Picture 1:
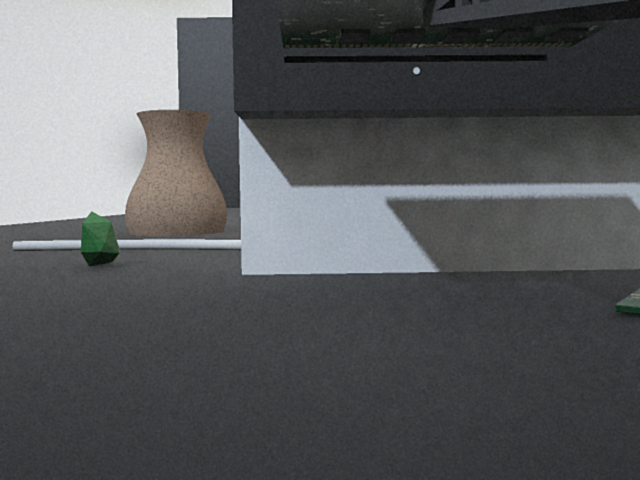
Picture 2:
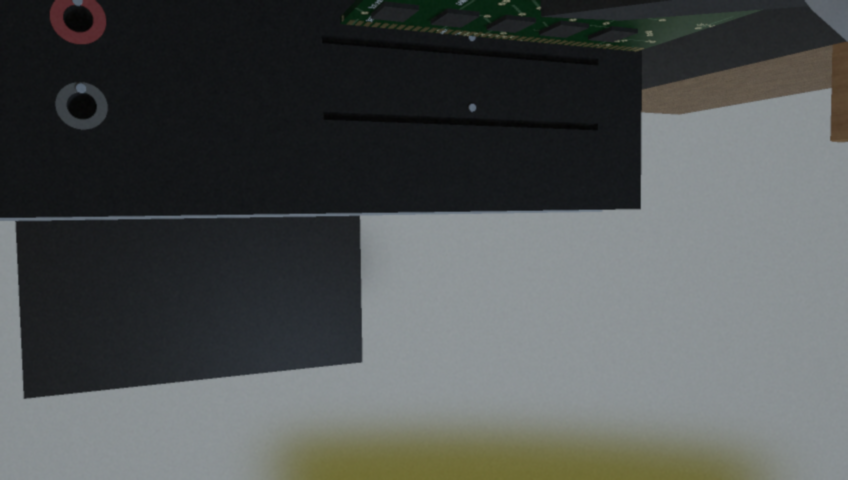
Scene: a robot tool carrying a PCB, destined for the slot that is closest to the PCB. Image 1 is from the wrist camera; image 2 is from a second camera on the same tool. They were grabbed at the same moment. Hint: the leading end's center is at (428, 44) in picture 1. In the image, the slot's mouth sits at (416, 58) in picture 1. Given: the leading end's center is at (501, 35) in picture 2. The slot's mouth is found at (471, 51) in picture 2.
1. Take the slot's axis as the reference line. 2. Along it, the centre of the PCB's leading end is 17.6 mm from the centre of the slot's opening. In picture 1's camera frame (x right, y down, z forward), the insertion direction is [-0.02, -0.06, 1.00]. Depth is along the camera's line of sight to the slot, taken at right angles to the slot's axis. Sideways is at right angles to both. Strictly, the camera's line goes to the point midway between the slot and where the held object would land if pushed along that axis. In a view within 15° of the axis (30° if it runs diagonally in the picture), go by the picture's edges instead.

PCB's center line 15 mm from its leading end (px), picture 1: (439, 30)
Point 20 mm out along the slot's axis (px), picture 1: (429, 42)
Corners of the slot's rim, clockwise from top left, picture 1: (288, 56), (542, 54), (542, 61), (288, 62)
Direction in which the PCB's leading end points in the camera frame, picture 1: [-0.02, -0.06, 1.00]
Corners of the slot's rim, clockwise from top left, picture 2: (327, 35), (594, 58), (594, 65), (327, 43)
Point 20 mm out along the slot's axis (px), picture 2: (507, 33)
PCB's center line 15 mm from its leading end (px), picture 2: (532, 20)
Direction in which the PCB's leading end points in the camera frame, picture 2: [-0.37, -0.05, 0.93]
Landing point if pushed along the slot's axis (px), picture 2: (470, 51)
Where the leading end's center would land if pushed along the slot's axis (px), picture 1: (417, 58)
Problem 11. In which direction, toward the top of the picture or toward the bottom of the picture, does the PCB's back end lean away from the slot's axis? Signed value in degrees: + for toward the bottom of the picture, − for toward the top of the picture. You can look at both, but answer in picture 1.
0.0
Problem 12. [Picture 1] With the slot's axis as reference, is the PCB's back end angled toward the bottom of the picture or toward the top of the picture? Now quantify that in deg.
0.0°
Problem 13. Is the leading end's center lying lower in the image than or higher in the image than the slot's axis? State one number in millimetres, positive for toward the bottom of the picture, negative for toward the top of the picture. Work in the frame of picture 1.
0.0
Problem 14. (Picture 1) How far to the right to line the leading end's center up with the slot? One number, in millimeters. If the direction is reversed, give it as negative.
-0.2
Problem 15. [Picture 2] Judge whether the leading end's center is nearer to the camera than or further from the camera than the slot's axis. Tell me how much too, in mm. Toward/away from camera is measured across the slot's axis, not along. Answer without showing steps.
Nearer, 0.2 mm
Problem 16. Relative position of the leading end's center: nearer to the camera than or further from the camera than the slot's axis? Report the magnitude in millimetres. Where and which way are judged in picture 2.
Nearer, 0.2 mm
